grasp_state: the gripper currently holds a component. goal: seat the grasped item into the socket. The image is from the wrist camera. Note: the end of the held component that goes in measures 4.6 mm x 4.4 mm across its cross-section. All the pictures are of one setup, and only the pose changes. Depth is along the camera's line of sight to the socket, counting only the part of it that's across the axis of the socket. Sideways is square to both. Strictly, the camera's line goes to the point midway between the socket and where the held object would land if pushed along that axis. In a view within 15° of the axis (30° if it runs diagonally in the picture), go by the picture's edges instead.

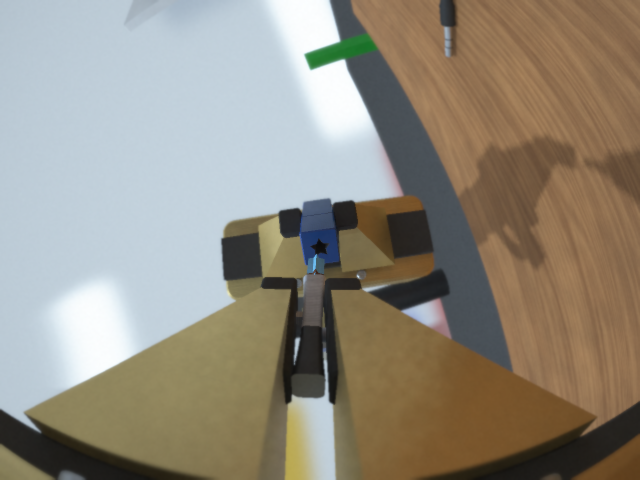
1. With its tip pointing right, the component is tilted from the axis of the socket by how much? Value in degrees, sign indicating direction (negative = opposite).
2
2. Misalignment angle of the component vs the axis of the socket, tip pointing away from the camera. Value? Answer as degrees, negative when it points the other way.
0
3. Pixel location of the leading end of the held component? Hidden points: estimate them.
(316, 260)
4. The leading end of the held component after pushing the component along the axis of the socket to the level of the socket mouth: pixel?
(316, 249)
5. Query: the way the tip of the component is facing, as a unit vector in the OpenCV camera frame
[0.02, -0.41, 0.91]

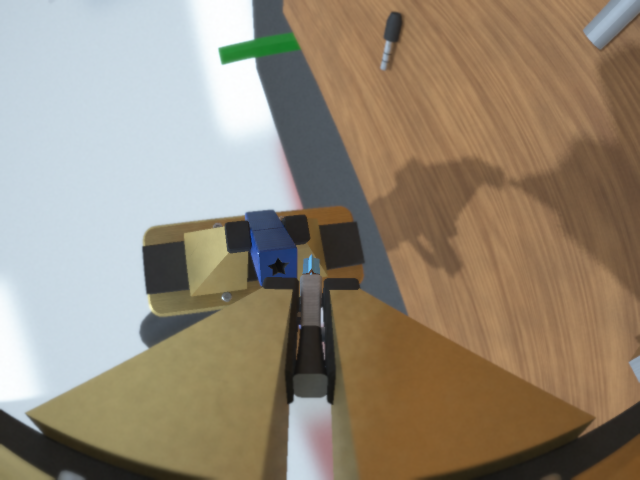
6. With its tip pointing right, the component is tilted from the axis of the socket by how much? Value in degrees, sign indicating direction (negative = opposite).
16
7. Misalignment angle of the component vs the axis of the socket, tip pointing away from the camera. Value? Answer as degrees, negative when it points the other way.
9
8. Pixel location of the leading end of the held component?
(311, 260)
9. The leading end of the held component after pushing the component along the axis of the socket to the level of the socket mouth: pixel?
(310, 259)
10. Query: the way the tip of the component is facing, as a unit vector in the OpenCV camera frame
[-0.02, -0.41, 0.91]

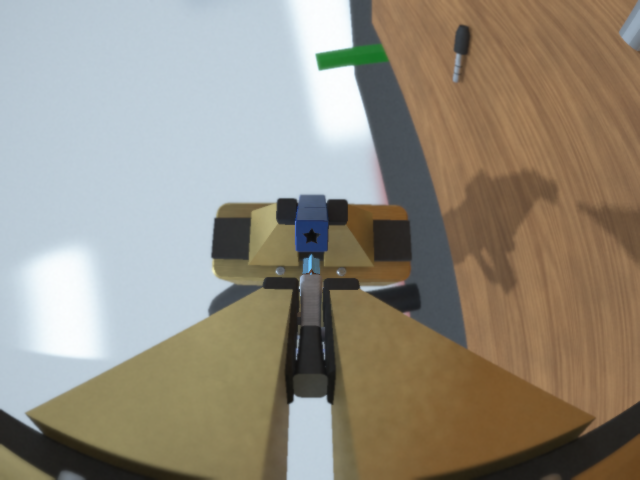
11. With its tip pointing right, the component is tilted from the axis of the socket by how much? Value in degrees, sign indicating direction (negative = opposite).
0
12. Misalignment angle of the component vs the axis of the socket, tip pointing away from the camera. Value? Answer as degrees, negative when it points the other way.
0
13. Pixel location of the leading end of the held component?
(311, 260)
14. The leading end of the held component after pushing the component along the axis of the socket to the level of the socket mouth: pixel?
(311, 236)
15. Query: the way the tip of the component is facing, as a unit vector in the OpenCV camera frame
[-0.02, -0.41, 0.91]

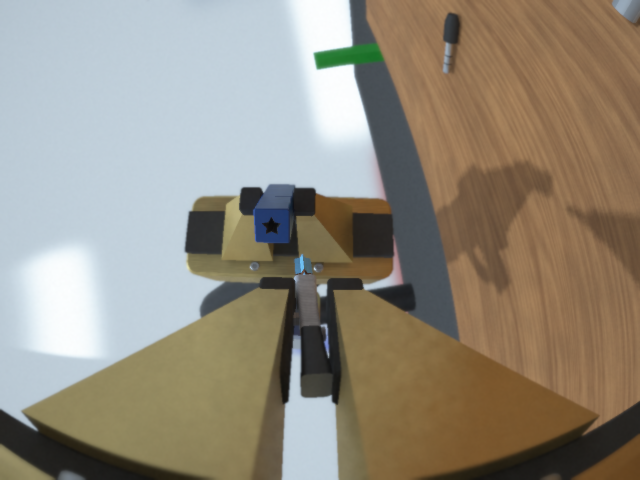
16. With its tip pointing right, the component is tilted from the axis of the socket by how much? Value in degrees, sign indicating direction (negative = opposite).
-5
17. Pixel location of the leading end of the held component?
(302, 260)
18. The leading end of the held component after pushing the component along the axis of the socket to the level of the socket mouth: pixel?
(303, 244)
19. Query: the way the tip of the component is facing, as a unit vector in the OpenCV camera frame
[-0.10, -0.41, 0.91]

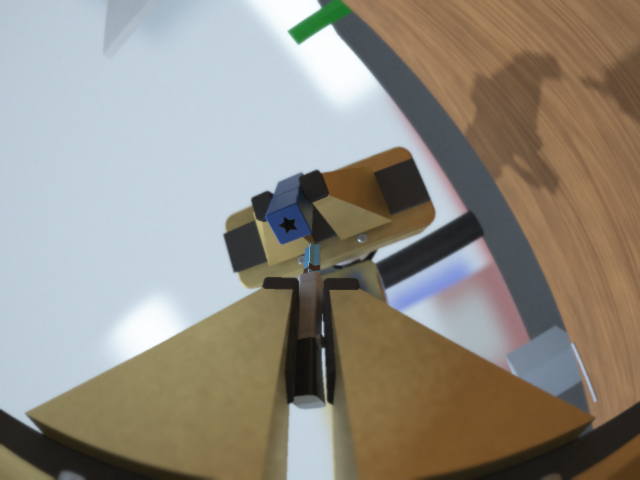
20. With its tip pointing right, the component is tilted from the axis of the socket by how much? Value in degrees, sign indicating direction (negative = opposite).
0
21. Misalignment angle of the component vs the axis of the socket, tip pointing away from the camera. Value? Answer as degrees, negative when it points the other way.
-8
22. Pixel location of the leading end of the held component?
(313, 248)
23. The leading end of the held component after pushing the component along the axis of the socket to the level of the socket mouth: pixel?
(314, 229)
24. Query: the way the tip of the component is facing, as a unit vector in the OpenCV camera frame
[0.01, -0.61, 0.79]

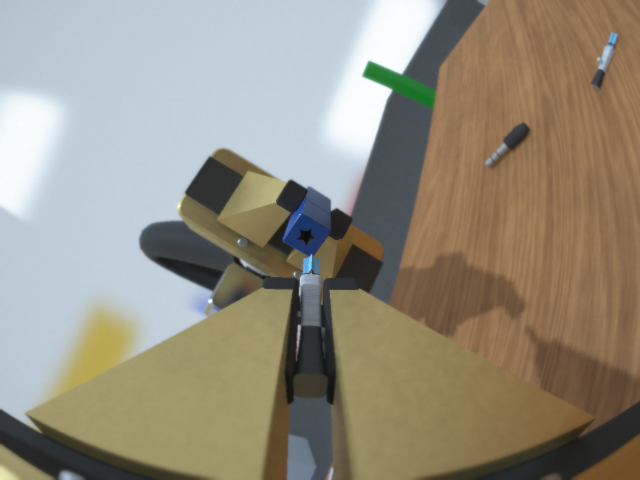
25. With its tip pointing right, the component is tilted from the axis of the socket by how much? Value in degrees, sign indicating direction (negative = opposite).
-3
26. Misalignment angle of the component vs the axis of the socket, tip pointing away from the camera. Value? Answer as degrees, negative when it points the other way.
1
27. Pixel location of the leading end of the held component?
(311, 260)
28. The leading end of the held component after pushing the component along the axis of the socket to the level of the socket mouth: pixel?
(313, 245)
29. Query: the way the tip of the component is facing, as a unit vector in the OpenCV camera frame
[-0.02, -0.41, 0.91]

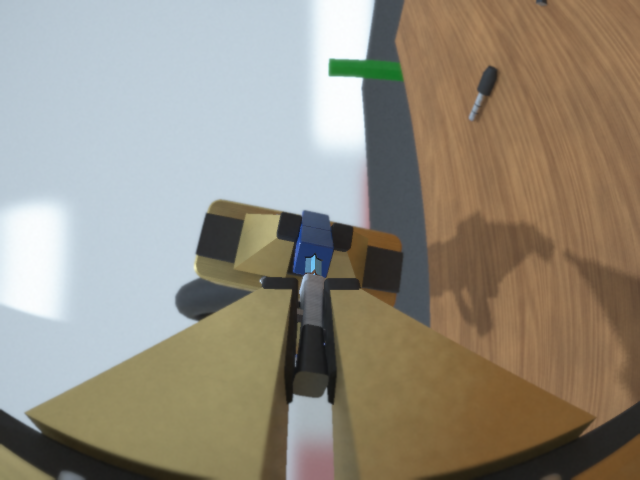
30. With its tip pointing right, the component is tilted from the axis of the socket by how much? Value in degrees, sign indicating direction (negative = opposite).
1
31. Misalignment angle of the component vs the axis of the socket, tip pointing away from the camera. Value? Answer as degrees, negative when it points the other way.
0
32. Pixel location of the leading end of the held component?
(313, 261)
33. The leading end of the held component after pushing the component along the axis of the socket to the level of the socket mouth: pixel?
(313, 248)
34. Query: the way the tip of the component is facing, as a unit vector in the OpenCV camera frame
[-0.01, -0.40, 0.92]

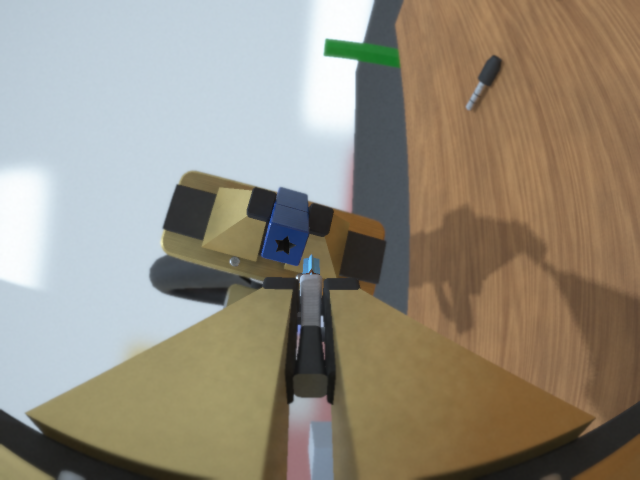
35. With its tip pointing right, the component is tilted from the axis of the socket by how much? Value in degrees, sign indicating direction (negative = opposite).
2
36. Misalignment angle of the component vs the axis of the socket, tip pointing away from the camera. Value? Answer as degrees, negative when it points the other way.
3
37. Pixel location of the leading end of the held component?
(311, 260)
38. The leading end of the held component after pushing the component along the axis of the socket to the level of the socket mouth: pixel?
(311, 260)
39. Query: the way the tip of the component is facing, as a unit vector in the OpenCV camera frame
[-0.02, -0.41, 0.91]
